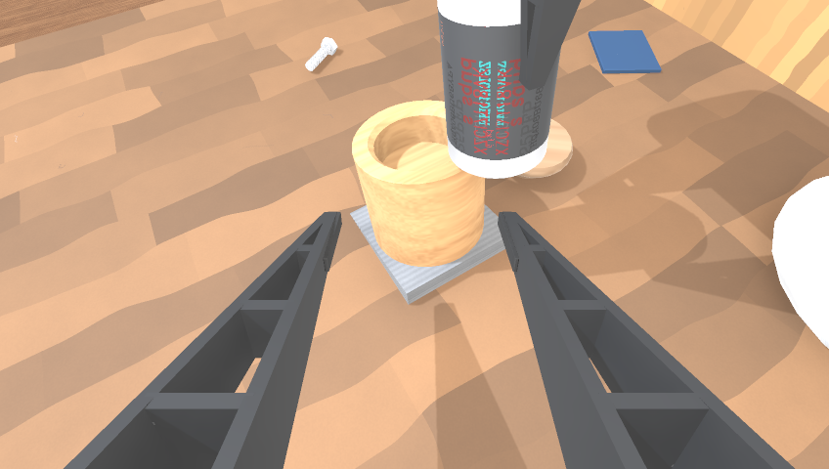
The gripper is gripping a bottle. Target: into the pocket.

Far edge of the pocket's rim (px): (419, 111)
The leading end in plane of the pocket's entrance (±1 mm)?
Yes
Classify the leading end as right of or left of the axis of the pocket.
Right
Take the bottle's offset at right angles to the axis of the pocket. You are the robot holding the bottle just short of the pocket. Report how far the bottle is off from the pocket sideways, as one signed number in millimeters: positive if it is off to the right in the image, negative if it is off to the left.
+28.4 mm
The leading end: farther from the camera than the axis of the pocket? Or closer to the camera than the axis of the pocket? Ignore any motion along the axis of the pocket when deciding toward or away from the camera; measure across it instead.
Closer
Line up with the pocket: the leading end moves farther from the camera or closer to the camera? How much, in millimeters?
Farther, 11.5 mm
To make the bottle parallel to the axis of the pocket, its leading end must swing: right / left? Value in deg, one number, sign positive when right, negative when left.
-1
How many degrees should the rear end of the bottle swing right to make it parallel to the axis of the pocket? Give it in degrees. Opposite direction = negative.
+1
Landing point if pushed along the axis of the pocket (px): (496, 152)
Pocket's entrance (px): (417, 137)
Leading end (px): (496, 150)
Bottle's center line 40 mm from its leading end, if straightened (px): (502, 37)
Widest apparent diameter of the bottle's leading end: 85 px
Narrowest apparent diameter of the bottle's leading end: 52 px
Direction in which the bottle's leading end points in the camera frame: [0.12, 0.66, 0.74]
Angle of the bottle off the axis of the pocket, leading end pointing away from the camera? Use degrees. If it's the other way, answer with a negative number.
-1
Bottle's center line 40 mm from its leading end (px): (499, 36)
